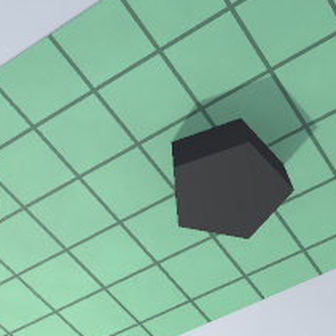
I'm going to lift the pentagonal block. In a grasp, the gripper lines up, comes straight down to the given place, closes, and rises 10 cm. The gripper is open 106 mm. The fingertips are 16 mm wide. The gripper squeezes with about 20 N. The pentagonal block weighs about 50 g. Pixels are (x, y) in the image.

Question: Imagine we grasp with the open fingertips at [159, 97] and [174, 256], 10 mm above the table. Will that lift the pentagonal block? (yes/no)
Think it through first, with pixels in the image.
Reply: Way in: clear.
The fingers overlap it by 12 mm from their tips.
Width at the pads: 40 mm
Once gripped, the pads press on it about 20° from head-on.
Weight: about 50 g
Center of mass: [225, 180], 26 mm horizontally from the middle of where it's gripped
The pads can hold that.
Answer: yes
